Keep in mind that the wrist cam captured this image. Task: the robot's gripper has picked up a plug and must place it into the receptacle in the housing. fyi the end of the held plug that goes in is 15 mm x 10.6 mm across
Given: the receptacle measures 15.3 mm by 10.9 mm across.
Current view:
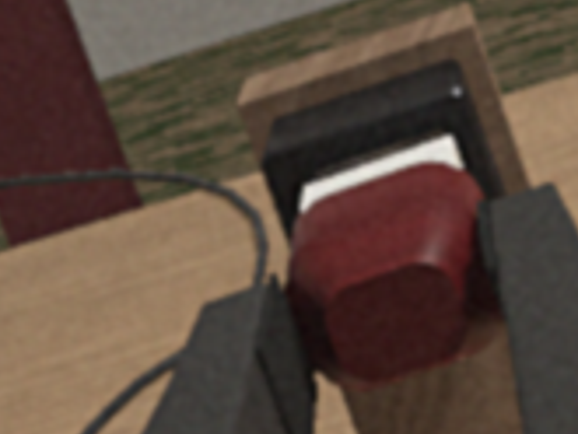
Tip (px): (396, 210)
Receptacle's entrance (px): (388, 202)
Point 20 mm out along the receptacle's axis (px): (387, 271)
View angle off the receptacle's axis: 18°
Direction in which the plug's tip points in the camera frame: [0.01, -0.08, 1.00]
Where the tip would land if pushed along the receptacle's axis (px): (396, 187)
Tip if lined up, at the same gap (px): (388, 226)
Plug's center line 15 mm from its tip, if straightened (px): (396, 264)
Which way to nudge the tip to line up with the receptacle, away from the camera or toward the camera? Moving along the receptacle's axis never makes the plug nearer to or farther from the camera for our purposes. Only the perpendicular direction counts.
Away
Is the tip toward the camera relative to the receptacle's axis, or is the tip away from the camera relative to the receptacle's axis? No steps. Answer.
Toward
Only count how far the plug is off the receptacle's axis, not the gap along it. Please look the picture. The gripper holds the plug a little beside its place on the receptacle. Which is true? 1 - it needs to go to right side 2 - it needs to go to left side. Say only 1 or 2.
2
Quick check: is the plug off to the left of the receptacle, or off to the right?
It's off to the right.
